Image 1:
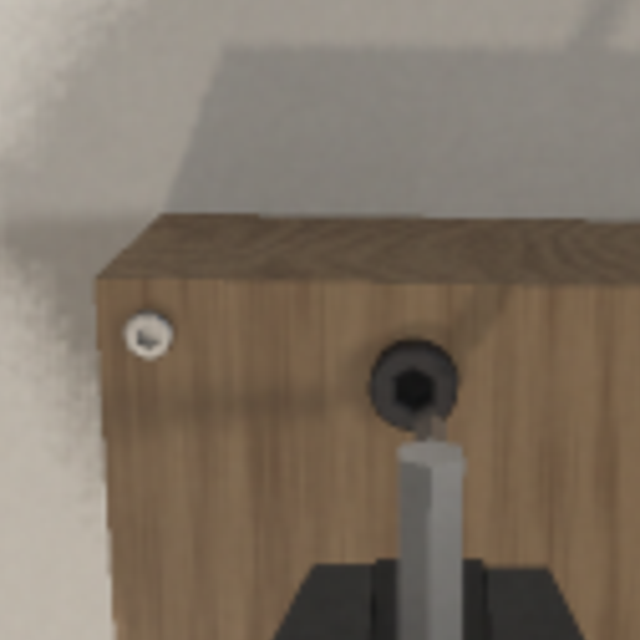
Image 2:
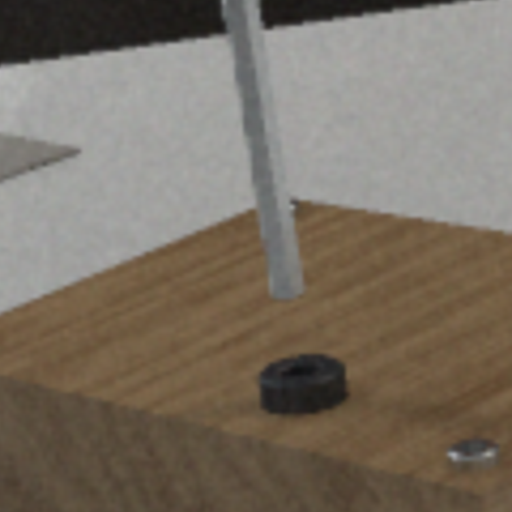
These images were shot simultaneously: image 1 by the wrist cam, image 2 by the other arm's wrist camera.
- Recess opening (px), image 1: (413, 391)
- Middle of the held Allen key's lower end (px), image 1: (431, 431)
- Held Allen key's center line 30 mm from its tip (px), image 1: (430, 570)
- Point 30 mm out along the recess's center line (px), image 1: (392, 513)
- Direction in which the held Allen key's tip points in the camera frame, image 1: [0.00, -0.27, 0.96]
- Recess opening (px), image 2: (300, 368)
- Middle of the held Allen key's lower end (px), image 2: (288, 295)
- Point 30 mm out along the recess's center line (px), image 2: (262, 79)
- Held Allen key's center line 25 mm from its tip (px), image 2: (248, 54)
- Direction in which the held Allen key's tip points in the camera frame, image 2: [0.18, 0.94, 0.28]
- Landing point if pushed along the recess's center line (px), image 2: (297, 360)
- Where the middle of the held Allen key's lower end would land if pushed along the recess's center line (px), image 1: (433, 406)
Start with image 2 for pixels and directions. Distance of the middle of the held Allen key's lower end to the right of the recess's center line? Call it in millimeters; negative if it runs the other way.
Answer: 0
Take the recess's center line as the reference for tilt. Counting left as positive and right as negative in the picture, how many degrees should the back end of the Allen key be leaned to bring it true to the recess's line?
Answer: -2°
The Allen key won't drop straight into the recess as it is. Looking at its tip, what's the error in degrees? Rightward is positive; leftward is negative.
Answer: +2°
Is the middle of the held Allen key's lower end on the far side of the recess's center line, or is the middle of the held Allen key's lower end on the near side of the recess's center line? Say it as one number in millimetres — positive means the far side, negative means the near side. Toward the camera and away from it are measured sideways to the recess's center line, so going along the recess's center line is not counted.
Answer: 3
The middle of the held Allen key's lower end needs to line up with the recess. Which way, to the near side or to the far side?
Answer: Near side
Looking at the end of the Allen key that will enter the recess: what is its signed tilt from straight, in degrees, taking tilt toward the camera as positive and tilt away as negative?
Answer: 2°
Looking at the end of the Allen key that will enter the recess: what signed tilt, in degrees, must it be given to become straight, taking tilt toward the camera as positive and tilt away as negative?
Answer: -2°
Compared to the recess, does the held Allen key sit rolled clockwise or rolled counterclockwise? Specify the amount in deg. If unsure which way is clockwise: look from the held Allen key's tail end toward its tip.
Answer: Unclear from this view: probably between 7° clockwise and 27° counterclockwise. A closer look or another angle would help.
